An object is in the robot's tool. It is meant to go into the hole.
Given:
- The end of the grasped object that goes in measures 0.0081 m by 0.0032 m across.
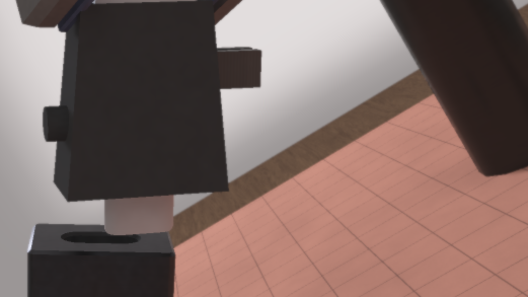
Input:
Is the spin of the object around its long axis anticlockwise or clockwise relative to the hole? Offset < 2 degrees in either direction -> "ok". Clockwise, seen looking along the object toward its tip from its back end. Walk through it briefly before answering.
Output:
Across its tip, its midline runs from [106, 232] to [170, 227]
Matched to the hole, that would run from [106, 230] to [171, 229]
So it's rolled about 12° anticlockwise
Answer: anticlockwise
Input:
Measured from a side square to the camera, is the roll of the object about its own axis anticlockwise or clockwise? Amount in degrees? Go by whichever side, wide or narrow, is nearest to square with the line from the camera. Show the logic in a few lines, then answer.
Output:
Across its tip, its midline runs from [106, 232] to [170, 227]
Square to the camera, that would run from [106, 229] to [171, 230]
So it's rolled about 15° anticlockwise
Answer: anticlockwise, 15 degrees
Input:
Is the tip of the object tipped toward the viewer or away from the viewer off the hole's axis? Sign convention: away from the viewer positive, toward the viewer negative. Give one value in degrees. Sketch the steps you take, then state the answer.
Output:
If it were straight, the object would be seen about 74° from end-on
It's seen about 73° from end-on
Its back end leans 74 - 73 = 1° toward the viewer, so its tip points away from the viewer
Answer: 1
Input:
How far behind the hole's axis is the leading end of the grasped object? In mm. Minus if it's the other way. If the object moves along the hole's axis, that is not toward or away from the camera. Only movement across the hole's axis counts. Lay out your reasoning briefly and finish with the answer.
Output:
Tip at [138, 229], hole at [101, 237]
Gap along the axis ≈ 3.1 mm
Pushed straight in, it lands at [138, 255]
Its miss has a component of 17.3 px toward the viewer
Scale that way ≈ 2.38 px/mm
Offset = 17.3 / 2.38 = 7.3 mm
Answer: -7.3
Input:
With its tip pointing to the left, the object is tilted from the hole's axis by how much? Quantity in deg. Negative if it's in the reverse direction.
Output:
-2
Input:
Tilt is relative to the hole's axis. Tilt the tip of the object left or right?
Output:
Left
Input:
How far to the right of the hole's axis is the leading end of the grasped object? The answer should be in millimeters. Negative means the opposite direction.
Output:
4.5
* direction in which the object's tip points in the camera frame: [0.02, 0.97, 0.26]
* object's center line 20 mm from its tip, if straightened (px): [144, 55]
